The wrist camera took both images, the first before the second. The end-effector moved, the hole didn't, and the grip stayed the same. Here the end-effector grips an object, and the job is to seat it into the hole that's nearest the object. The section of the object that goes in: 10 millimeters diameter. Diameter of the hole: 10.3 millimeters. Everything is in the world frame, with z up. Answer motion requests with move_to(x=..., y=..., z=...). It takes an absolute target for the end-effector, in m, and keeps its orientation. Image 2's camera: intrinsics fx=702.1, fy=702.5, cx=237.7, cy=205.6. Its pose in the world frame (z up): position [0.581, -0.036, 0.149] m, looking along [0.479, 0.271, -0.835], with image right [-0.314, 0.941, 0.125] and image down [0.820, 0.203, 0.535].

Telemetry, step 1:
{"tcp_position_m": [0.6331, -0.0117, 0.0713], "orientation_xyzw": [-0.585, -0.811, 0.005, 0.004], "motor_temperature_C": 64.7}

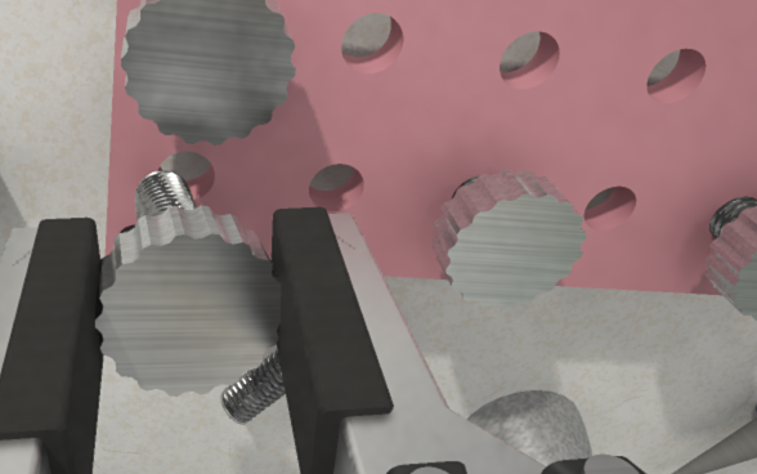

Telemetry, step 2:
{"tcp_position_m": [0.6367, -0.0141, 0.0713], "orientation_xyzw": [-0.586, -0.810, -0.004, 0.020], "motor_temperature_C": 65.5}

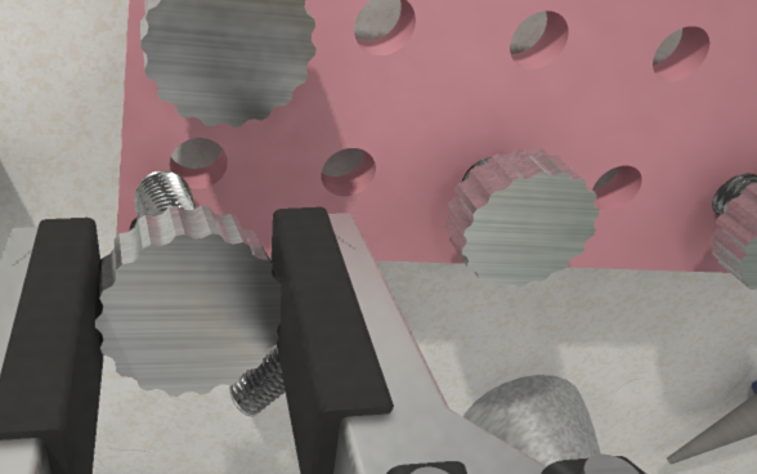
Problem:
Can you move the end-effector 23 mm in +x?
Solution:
move_to(x=0.6597, y=-0.0141, z=0.0713)
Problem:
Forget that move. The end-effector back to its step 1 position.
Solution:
move_to(x=0.6331, y=-0.0117, z=0.0713)
